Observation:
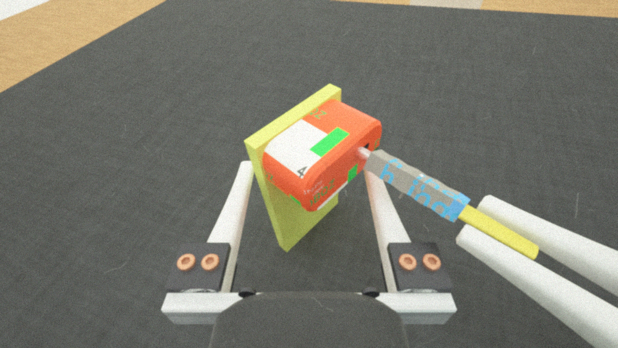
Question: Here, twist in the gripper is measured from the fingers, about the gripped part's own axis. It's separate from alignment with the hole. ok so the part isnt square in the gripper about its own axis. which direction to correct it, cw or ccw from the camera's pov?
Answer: ccw
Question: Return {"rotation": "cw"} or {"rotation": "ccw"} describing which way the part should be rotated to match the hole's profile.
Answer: {"rotation": "ccw"}
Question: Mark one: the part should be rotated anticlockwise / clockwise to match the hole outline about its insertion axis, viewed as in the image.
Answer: anticlockwise
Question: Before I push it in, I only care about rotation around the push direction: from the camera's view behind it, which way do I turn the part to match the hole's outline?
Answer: Counterclockwise
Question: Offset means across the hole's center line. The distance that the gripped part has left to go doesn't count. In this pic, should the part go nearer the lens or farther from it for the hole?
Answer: Farther
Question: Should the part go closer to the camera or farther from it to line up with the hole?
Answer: Farther
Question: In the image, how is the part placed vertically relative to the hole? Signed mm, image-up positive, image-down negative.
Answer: -2.1 mm
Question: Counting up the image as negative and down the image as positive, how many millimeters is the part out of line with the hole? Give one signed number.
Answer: +2.1 mm
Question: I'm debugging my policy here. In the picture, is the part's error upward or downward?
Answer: Downward
